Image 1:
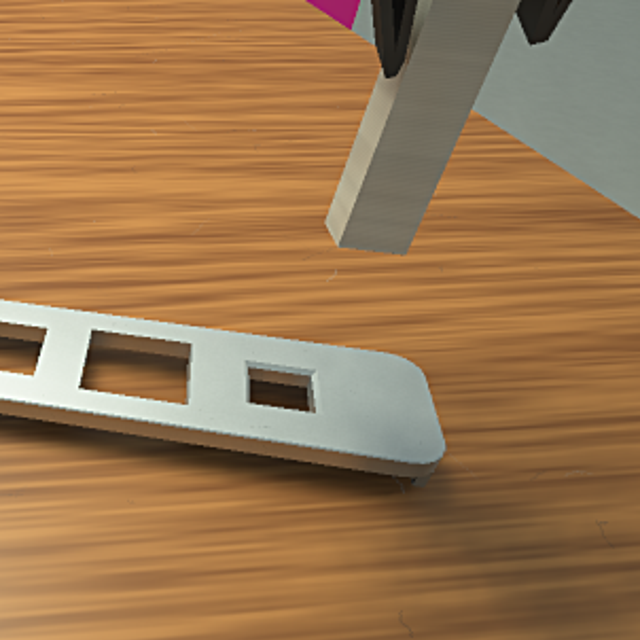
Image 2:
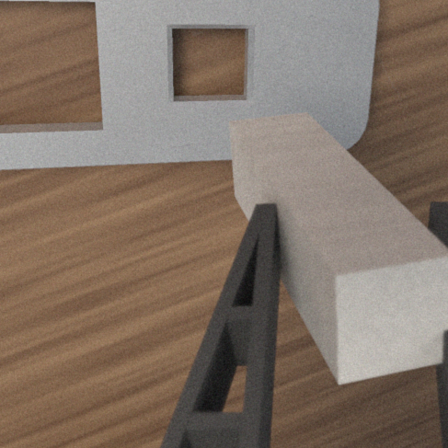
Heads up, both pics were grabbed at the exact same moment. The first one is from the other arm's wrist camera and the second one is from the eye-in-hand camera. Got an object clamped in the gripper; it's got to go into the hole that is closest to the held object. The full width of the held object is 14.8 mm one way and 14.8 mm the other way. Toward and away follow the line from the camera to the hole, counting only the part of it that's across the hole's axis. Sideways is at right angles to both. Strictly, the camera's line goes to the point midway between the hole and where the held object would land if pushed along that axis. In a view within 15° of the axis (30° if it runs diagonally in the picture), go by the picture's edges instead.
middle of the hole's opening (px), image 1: (282, 386)
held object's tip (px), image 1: (363, 238)
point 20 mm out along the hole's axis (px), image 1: (306, 322)
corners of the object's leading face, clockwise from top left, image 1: (324, 222), (388, 230), (405, 255), (337, 247)
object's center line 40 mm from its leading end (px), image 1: (446, 34)
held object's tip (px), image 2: (270, 154)
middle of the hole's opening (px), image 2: (211, 67)
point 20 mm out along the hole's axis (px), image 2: (225, 96)
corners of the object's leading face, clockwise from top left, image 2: (228, 121), (307, 112), (309, 185), (234, 196)
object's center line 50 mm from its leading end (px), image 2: (359, 271)
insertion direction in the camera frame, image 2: [-0.28, -0.46, 0.84]
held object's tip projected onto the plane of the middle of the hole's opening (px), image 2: (231, 78)
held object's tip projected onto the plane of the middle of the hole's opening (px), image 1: (300, 394)

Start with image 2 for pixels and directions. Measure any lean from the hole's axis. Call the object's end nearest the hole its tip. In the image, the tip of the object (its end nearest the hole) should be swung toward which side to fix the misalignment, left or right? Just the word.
right

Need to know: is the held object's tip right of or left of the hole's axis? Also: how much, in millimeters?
right, 3.0 mm

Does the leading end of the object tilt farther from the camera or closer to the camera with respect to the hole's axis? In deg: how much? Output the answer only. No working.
farther, 4 degrees

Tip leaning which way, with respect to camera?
Away from the camera.

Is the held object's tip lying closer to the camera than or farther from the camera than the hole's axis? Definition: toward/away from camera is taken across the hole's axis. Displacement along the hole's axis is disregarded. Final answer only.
farther

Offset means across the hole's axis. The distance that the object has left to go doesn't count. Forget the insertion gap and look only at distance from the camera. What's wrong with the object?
Too far from the camera.

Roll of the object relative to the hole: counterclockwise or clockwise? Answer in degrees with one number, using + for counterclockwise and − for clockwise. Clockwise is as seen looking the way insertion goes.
4
